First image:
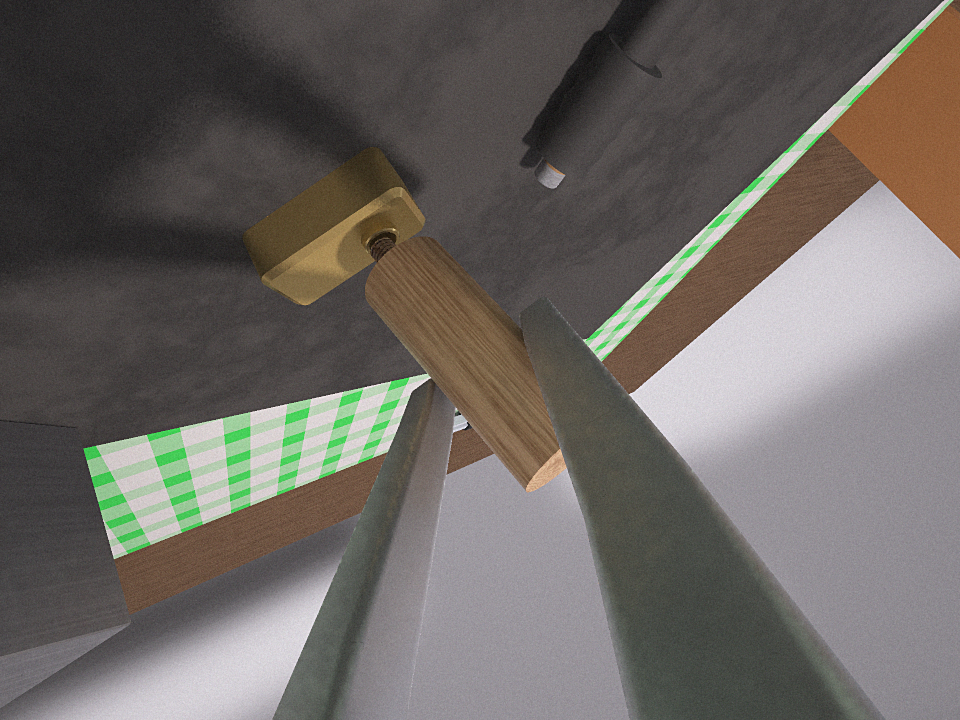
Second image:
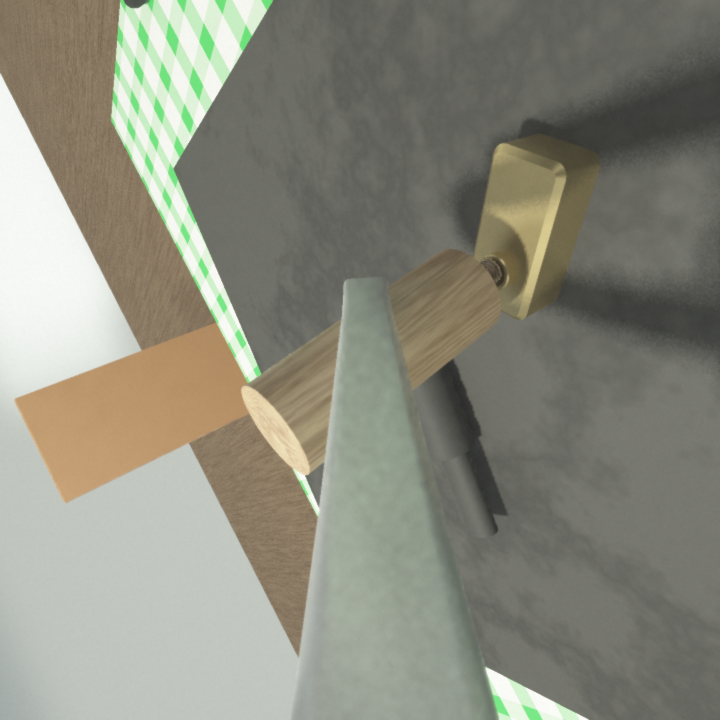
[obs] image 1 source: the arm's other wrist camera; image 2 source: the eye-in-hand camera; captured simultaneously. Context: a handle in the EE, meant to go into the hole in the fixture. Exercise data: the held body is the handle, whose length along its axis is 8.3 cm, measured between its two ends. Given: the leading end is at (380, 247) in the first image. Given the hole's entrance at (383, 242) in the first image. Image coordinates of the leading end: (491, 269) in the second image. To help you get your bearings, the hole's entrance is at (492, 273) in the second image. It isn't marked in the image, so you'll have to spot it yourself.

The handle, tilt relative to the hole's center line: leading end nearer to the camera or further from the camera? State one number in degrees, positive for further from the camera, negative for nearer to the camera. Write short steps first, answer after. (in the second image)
If it were straight, the handle would be seen about 43° from end-on
It's seen about 49° from end-on
Its rear end leans 49 - 43 = 6° further from the camera, so its leading end points nearer to the camera
Final answer: -6
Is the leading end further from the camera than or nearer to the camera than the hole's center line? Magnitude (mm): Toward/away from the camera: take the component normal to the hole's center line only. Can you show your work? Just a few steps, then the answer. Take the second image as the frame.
The second image: leading end at (491, 269), hole at (492, 273)
The first image: leading end at (380, 247), hole at (383, 242)
Let g be the gap along the axis, d the offset away from the second image's camera, and s the offset downward in the second image
s ≈ -1.1 mm
In the second image it looks 0.0 mm out along the axis: 0.68 g + 0.73 d = 0.0
In the first image it looks -1.3 mm across the axis (right is positive): 0.8 d + 0.6 s = -1.3
Solving: g = 0.9 mm, d = -0.8 mm
Final answer: nearer, 0.8 mm
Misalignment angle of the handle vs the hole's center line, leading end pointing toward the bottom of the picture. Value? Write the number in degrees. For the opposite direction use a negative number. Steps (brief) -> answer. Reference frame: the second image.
Leading end at (491, 269)
50 mm back along its center line: (373, 357)
If it were straight, that would be at (367, 326)
The difference has a component of 31.5 px toward the bottom of the picture
At about 3.79 px/mm, that's 31.5 / 3.79 = 8.3 mm
Its rear end leans asin(8.3 / 50) = 10° that way, so its leading end points toward the top of the picture
Final answer: -10
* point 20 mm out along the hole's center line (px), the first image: (411, 294)
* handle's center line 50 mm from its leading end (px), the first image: (483, 361)
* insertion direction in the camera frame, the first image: [-0.48, -0.81, 0.33]
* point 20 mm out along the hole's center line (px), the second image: (448, 293)
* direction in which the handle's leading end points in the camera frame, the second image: [0.73, -0.54, 0.42]
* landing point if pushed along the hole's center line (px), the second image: (493, 269)
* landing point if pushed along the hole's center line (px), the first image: (379, 245)
